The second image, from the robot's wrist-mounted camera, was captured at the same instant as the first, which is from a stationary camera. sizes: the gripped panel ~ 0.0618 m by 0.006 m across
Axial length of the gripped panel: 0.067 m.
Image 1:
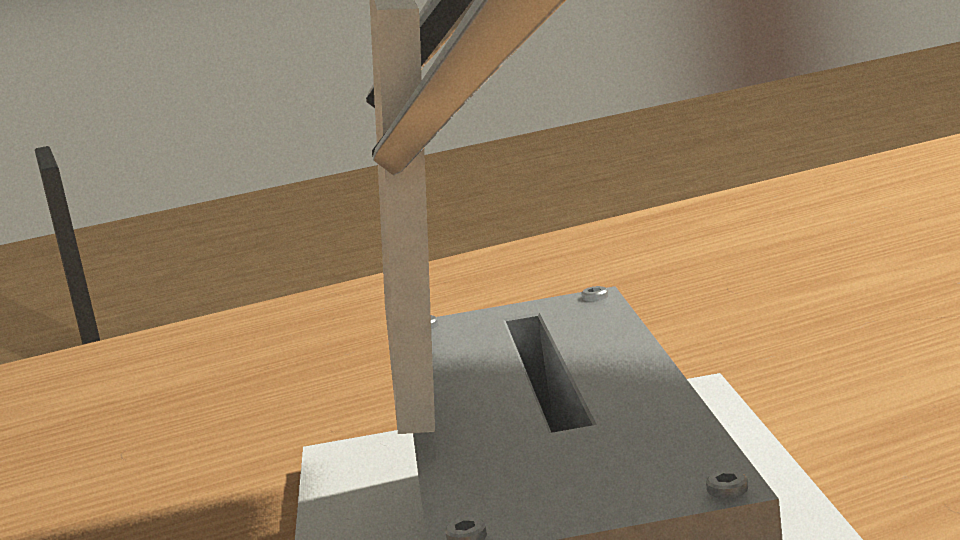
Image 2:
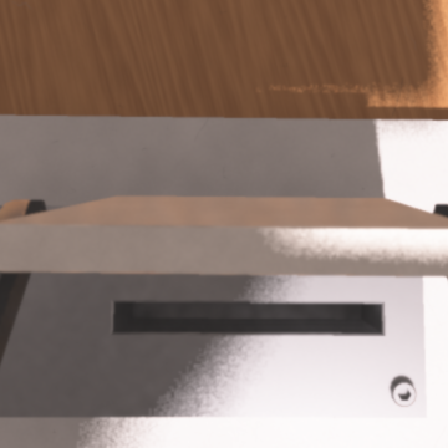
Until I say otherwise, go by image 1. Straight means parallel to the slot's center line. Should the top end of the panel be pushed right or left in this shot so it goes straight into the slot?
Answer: Left.

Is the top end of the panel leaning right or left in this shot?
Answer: Right.

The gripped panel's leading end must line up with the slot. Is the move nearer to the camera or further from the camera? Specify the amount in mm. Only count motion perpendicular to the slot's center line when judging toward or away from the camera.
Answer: 1 mm further

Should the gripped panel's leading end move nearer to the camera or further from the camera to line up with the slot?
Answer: Further

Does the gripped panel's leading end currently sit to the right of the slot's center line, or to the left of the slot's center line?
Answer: Left

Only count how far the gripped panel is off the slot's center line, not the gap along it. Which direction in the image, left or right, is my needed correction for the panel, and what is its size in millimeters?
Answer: Right, 25 mm

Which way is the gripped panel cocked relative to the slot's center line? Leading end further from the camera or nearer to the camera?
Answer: Further
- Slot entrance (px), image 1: (543, 364)
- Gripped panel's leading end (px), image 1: (406, 361)
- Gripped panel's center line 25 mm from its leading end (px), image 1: (400, 230)
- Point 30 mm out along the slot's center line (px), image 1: (521, 207)
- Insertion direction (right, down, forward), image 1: [0.14, 0.95, 0.27]
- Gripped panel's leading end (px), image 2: (251, 210)
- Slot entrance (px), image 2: (248, 317)
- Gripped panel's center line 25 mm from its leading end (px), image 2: (246, 219)
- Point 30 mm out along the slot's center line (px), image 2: (250, 338)
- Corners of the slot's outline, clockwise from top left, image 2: (113, 302), (382, 303), (383, 333), (112, 332)
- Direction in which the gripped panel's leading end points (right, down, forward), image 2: [0.03, 0.02, 1.00]
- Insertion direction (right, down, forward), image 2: [-0.02, 0.13, 0.99]
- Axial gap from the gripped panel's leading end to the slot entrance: 5 mm
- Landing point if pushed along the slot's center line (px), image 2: (251, 210)
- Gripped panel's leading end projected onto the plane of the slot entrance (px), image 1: (411, 387)
